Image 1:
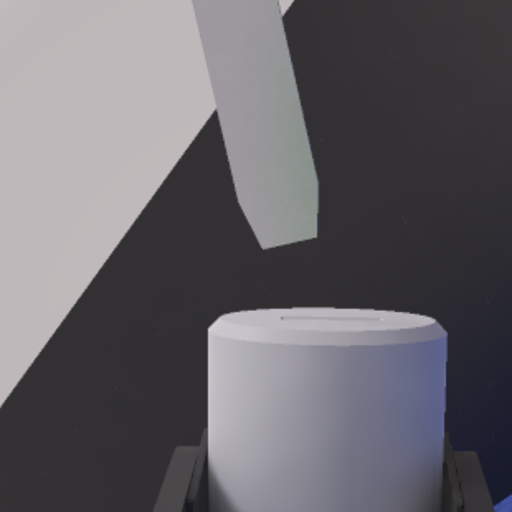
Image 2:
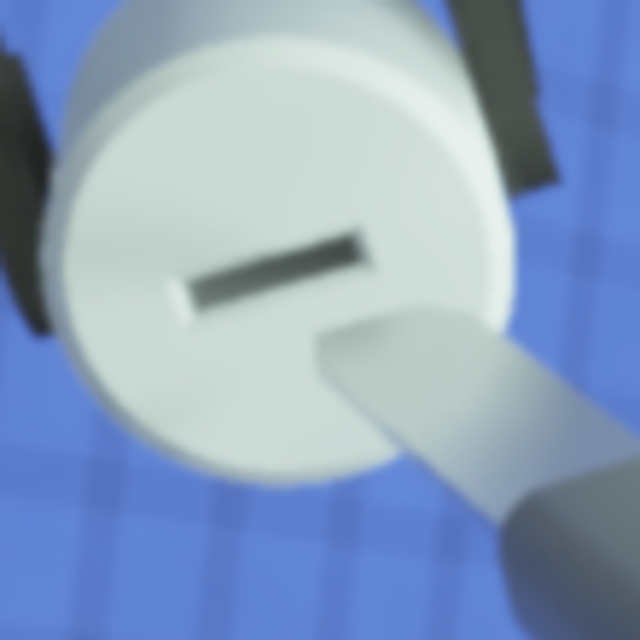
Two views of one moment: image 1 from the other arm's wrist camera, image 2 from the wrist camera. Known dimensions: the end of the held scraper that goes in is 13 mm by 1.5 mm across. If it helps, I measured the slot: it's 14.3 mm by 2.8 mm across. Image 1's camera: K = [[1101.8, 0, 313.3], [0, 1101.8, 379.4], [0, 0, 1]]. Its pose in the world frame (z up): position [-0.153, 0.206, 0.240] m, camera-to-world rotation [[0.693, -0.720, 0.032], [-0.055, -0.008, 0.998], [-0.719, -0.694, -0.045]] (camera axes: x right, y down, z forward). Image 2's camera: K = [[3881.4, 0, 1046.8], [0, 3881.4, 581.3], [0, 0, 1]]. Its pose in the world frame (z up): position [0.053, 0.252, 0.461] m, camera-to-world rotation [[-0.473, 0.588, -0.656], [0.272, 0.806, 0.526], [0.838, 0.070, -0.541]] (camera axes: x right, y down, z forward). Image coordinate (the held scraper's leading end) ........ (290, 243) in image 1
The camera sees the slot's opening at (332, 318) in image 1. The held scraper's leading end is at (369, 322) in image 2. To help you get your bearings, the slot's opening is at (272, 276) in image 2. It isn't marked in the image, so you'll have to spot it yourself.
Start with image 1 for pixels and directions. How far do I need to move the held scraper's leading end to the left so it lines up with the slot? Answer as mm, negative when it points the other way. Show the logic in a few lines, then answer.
Tip at (290, 243), slot at (332, 318)
Gap along the axis ≈ 11.7 mm
Pushed straight in, it lands at (289, 316)
Its miss has a component of 42.6 px to the left
Scale that way ≈ 6.27 px/mm
Offset = 42.6 / 6.27 = 6.8 mm
=> -6.8
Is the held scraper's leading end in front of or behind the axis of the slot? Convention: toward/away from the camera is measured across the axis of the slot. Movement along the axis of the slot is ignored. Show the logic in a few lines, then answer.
Image 1: tip at (290, 243), slot at (332, 318)
Image 2: tip at (369, 322), slot at (272, 276)
Let g be the gap along the axis, d the offset away from image 1's camera, and s the offset to the right in image 1
s ≈ -6.8 mm
In image 1 it looks 11.9 mm out along the axis: 0.99 g + 0.1 d = 11.9
In image 2 it looks 3.8 mm out along the axis: 0.27 g + 0.92 d + 0.28 s = 3.8
Solving: g = 11.7 mm, d = 2.8 mm
=> behind
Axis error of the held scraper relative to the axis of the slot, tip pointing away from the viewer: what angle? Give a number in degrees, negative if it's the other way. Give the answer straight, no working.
0
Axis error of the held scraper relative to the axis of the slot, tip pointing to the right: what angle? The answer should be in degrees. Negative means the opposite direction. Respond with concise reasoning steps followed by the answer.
Tip at (290, 243)
30 mm back along its center line: (246, 53)
If it were straight, that would be at (291, 47)
The difference has a component of 45.0 px to the left
At about 6.46 px/mm, that's 45.0 / 6.46 = 7.0 mm
Its tail end leans asin(7.0 / 30) = 13° that way, so its tip points to the right
=> 13
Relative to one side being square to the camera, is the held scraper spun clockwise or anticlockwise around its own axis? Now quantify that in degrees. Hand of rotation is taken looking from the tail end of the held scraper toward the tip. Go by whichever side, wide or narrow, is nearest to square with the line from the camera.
clockwise, 7°
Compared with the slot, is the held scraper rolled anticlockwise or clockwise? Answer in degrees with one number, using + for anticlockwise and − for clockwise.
-5
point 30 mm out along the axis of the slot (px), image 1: (335, 124)
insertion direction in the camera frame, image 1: [-0.01, 0.99, 0.16]
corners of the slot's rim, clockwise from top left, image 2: (181, 285), (352, 234), (363, 266), (192, 317)
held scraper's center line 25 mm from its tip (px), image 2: (457, 395)
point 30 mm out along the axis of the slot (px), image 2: (276, 387)
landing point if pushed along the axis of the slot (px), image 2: (364, 281)
